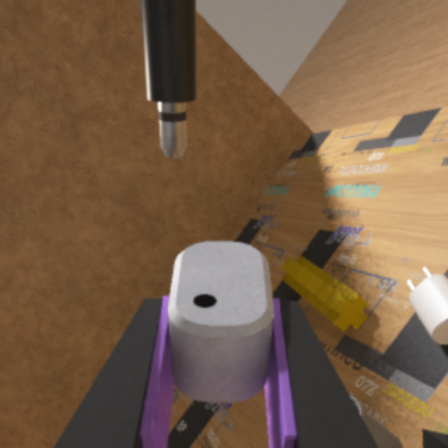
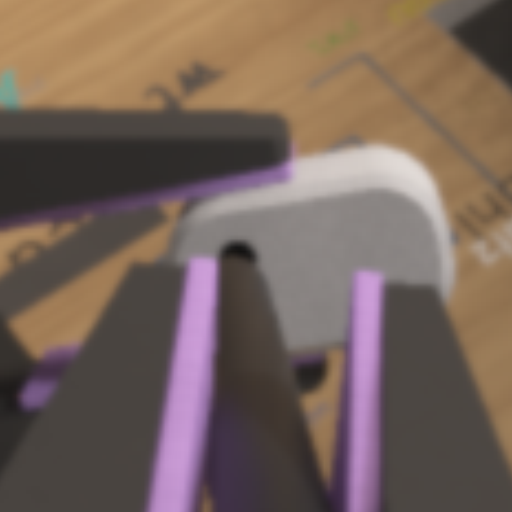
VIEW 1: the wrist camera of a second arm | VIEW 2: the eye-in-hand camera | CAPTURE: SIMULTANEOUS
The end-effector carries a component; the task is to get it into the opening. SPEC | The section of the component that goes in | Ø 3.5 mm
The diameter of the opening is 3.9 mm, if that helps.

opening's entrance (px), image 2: (237, 259)
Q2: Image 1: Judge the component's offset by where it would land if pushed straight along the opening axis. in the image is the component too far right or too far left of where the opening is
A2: too far left
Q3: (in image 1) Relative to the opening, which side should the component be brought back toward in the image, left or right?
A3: Right
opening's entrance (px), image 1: (204, 300)
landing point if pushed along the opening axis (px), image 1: (180, 296)
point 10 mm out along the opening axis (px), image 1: (204, 246)
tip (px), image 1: (174, 155)
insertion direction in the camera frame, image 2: [0.02, -0.34, 0.94]
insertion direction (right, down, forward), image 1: [-0.02, 0.75, 0.66]
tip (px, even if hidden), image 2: (227, 275)
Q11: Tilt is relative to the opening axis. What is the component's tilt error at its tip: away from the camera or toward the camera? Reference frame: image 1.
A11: The tip is off by 6° toward the camera.
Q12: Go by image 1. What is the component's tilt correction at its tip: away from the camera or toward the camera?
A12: The tip needs 6° away from the camera.
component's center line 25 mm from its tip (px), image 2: (242, 356)
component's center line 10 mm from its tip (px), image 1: (170, 71)
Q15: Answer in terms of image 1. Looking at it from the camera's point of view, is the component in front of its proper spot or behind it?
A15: behind
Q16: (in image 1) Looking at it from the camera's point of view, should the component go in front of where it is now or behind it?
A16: front
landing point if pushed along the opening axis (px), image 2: (240, 217)
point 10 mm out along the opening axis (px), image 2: (232, 284)
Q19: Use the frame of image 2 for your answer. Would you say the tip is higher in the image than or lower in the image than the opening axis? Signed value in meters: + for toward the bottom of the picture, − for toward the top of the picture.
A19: -0.004
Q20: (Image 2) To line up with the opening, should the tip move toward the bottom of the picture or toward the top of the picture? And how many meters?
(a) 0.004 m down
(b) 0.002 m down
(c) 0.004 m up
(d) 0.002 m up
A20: a
